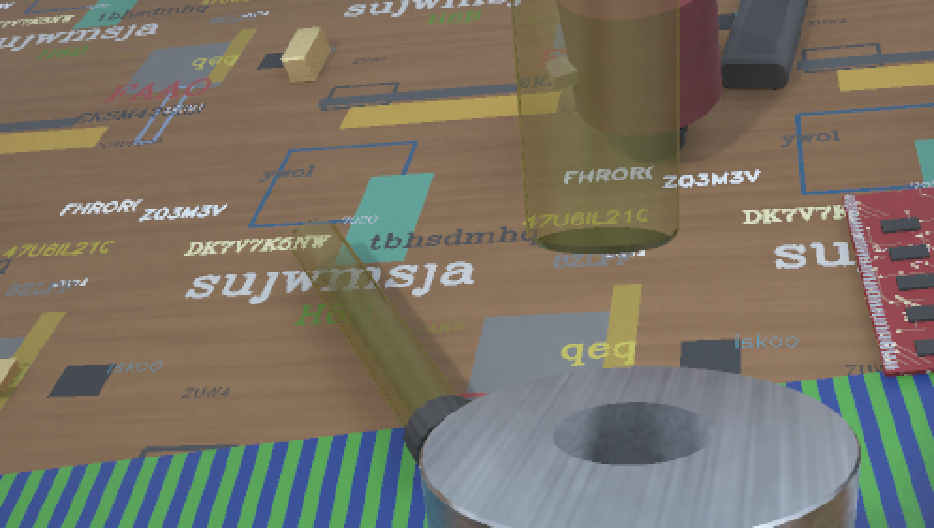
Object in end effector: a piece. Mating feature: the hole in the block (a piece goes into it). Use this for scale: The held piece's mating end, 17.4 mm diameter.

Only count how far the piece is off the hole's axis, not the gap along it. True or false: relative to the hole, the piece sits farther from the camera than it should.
False
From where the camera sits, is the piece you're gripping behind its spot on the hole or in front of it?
In front
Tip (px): (603, 239)
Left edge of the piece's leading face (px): (535, 241)
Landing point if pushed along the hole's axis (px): (610, 444)
